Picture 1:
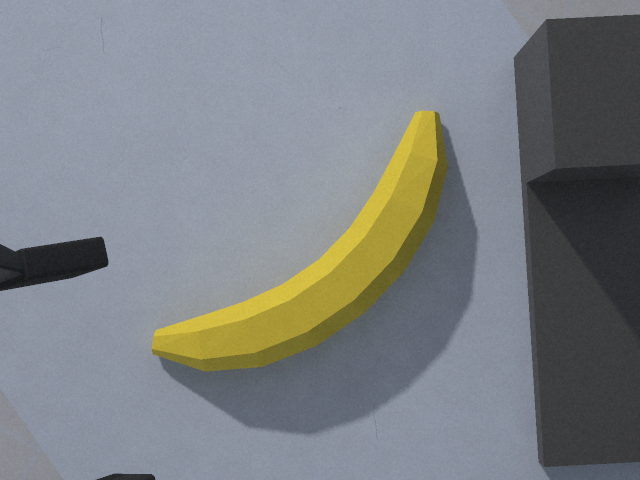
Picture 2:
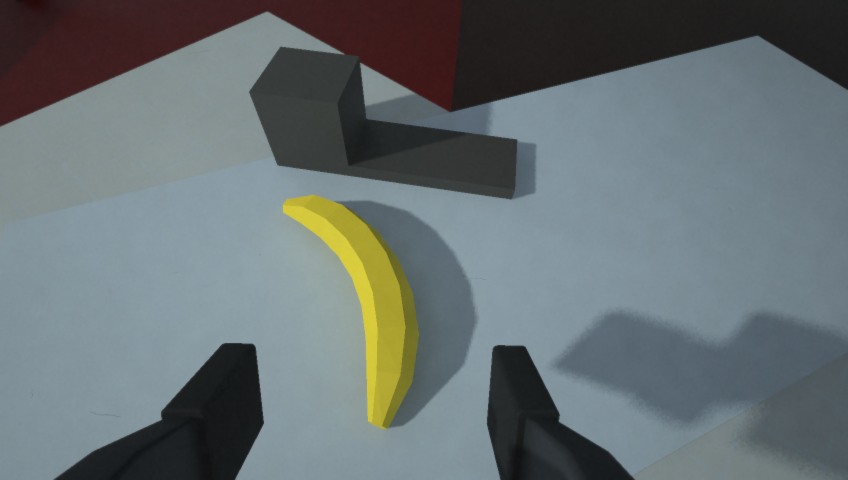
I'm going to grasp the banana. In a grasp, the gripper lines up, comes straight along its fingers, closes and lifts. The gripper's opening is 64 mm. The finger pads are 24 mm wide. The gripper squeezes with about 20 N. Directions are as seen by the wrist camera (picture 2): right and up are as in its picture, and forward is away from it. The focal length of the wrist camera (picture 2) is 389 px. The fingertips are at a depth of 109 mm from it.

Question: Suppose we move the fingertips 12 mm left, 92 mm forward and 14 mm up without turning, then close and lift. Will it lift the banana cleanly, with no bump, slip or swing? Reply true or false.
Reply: true

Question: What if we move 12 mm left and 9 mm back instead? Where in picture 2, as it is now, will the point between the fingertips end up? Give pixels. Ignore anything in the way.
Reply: (324, 398)

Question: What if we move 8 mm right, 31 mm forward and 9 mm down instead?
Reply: (407, 377)

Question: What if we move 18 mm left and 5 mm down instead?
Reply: (313, 404)

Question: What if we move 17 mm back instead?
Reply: (367, 412)

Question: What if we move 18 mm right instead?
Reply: (439, 386)

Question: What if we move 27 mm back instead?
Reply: (360, 433)

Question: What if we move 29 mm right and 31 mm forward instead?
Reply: (465, 353)

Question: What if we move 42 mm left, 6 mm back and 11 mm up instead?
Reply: (212, 353)
